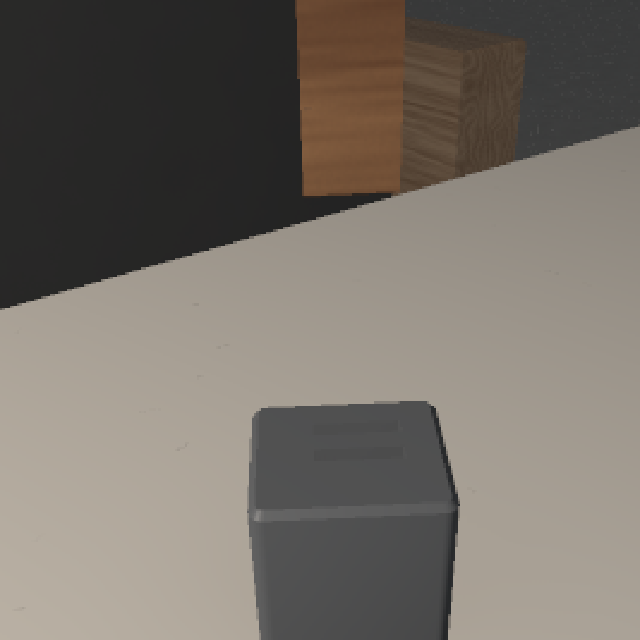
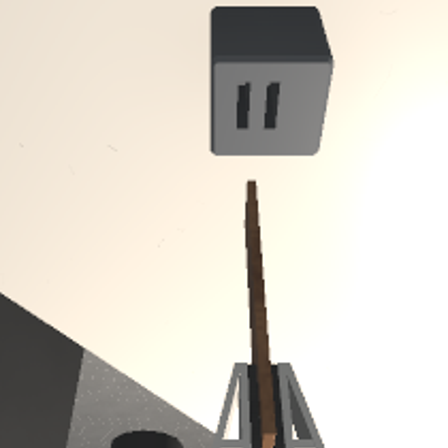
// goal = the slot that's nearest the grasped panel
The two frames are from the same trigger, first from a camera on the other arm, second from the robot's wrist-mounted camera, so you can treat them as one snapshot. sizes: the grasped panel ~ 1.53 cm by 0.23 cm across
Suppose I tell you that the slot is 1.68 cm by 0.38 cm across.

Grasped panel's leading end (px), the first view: [351, 192]
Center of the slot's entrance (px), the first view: [356, 427]
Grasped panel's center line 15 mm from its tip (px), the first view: [350, 89]
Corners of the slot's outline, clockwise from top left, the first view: [312, 424], [399, 420], [401, 431], [312, 435]
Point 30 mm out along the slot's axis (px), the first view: [355, 275]
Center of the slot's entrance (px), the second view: [243, 106]
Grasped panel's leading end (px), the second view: [250, 202]
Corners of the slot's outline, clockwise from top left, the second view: [238, 82], [250, 82], [248, 129], [236, 129]
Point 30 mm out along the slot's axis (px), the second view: [247, 167]
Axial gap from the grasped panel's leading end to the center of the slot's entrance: 0.0437 m
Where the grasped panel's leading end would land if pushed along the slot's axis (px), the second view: [243, 108]
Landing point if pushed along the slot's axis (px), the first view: [353, 428]

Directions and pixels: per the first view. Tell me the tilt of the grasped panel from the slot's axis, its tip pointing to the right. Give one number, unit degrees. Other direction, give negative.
-0.1
